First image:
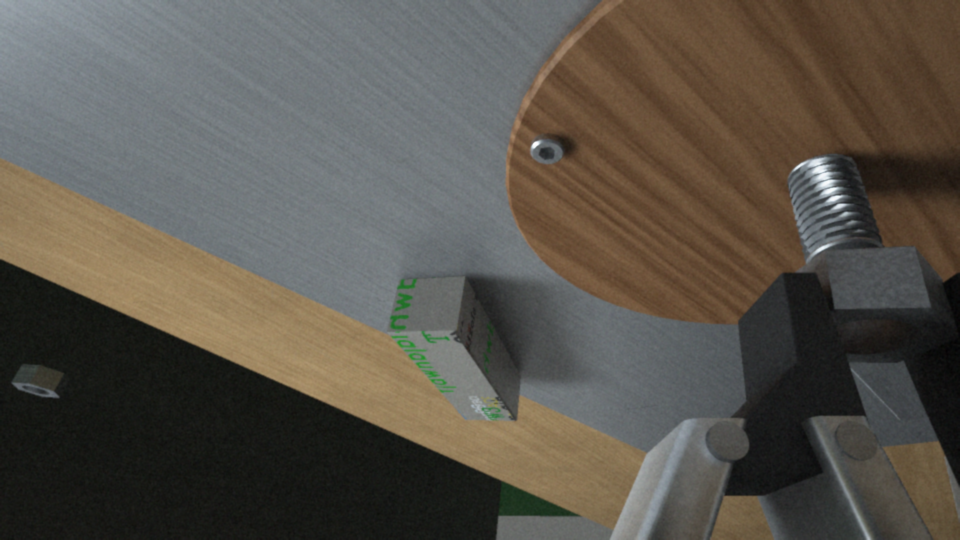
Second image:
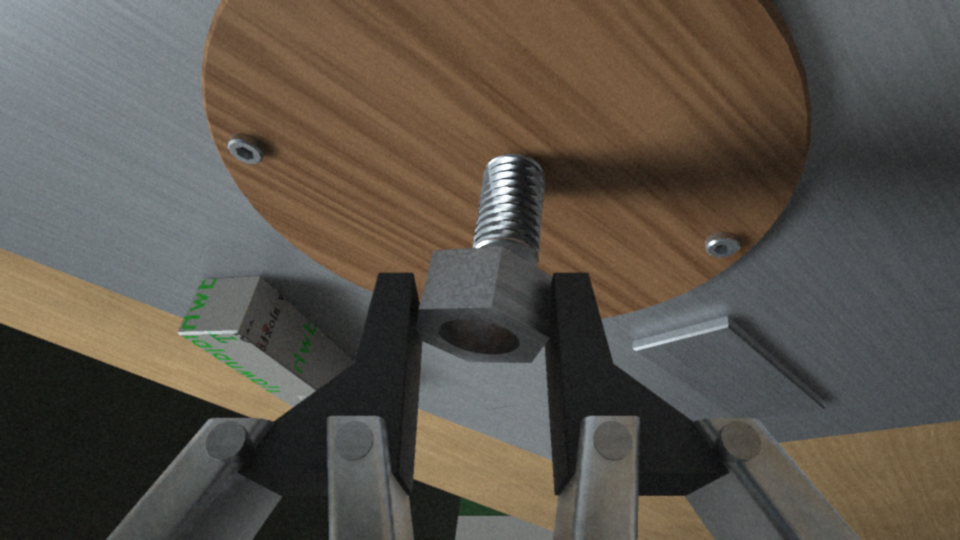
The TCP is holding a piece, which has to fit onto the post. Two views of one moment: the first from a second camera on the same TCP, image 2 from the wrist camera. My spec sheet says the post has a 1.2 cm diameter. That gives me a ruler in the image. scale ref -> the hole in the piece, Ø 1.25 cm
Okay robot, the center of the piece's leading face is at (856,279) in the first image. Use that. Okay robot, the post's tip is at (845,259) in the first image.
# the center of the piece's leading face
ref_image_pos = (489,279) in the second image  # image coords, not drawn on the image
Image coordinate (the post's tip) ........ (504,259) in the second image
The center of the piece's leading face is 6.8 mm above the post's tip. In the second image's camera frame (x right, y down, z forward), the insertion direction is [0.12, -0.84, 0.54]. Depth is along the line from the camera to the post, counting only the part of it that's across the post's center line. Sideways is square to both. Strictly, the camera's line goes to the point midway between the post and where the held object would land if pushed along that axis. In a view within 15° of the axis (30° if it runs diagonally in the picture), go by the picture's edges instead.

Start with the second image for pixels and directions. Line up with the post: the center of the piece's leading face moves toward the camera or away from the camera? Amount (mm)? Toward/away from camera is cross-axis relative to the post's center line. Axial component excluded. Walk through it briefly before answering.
The second image: leading end at (489,279), post at (504,259)
The first image: leading end at (856,279), post at (845,259)
Let g be the gap along the axis, d the offset away from the second image's camera, and s the offset to the right in the second image
s ≈ -2.1 mm
In the second image it looks 3.5 mm out along the axis: 0.83 g + 0.56 d + 0.01 s = 3.5
In the first image it looks 0.7 mm across the axis (right is positive): -0.61 d + 0.79 s = 0.7
Solving: g = 6.9 mm, d = -3.9 mm
Answer: away, 3.9 mm

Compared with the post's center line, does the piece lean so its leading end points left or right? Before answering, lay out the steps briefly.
Leading end at (489,279)
10 mm back along its center line: (478,336)
If it were straight, that would be at (481,335)
The difference has a component of 2.8 px left
At about 6.6 px/mm, that's 2.8 / 6.6 = 0.4 mm
Its back end leans asin(0.4 / 10) = 2° that way, so its leading end points right
Answer: right

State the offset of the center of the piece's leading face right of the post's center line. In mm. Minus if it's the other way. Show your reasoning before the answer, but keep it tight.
Leading end at (489,279), post at (504,259)
Gap along the axis ≈ 6.8 mm
Pushed straight on, it lands at (493,245)
Its miss has a component of 12.6 px left
Scale that way ≈ 5.87 px/mm
Offset = 12.6 / 5.87 = 2.1 mm
Answer: -2.1
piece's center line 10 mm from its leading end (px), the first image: (867,336)
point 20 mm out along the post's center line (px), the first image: (875,367)
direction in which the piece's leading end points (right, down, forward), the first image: [0.16, -0.85, 0.49]
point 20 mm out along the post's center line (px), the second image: (492,367)
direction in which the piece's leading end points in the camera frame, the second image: [0.16, -0.85, 0.49]
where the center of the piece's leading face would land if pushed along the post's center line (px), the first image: (846,245)
